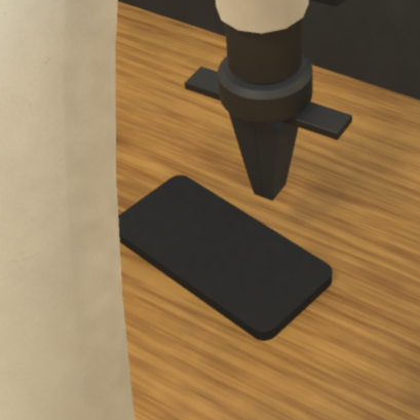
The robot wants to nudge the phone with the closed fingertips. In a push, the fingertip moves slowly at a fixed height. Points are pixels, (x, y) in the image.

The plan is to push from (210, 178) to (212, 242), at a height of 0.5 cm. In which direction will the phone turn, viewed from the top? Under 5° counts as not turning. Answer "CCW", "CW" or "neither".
CCW
